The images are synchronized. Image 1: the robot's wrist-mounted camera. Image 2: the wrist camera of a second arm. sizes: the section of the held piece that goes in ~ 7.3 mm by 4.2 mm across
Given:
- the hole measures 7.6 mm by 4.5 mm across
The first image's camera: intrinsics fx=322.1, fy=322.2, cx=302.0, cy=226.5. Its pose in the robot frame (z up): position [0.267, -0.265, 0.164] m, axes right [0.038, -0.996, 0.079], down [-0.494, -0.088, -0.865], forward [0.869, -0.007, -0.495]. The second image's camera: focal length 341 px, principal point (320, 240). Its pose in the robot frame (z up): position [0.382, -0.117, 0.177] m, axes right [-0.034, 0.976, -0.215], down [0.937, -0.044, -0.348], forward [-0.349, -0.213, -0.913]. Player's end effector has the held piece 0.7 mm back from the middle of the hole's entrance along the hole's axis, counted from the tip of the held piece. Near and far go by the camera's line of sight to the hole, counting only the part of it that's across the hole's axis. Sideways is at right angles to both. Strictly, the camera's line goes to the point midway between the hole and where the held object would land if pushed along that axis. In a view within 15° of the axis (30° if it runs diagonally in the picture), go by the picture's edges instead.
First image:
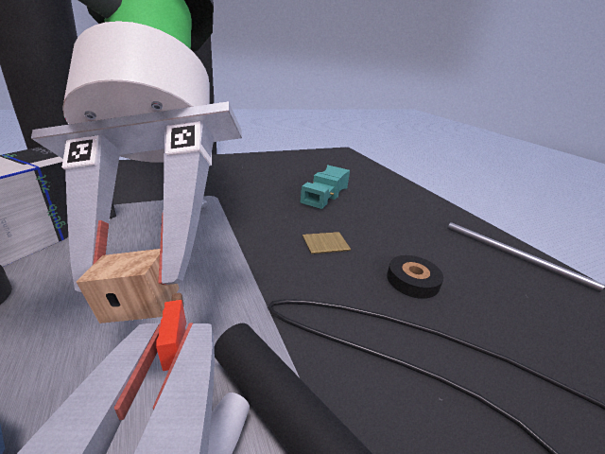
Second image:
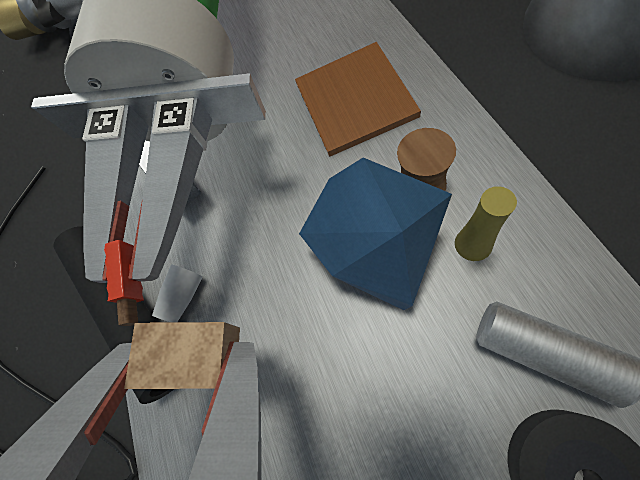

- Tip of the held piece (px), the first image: (178, 299)
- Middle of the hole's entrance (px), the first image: (113, 300)
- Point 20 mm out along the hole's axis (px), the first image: (85, 335)
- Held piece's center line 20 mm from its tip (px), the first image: (172, 332)
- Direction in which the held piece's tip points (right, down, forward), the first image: [-0.24, -0.41, 0.88]
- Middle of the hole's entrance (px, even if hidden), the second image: (200, 325)
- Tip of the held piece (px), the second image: (128, 324)
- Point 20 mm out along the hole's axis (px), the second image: (206, 271)
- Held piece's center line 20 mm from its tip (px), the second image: (124, 273)
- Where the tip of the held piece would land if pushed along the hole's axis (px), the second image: (128, 326)
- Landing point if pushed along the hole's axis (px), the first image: (178, 298)

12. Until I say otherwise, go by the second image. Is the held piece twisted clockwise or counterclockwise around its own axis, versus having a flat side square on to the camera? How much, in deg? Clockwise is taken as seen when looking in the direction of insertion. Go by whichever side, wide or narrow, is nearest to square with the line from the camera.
35° clockwise

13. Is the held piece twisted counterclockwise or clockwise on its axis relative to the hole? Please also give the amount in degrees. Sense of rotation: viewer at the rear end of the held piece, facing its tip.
7° clockwise

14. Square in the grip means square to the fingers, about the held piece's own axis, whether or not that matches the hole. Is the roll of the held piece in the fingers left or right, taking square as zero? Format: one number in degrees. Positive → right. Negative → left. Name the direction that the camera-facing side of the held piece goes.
0

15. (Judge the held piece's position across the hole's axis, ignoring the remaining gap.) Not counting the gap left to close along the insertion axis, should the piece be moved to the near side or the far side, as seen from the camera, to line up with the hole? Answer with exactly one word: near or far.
near

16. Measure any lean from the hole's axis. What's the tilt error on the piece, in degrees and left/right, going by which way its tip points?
13° right

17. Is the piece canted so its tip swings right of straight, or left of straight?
Right
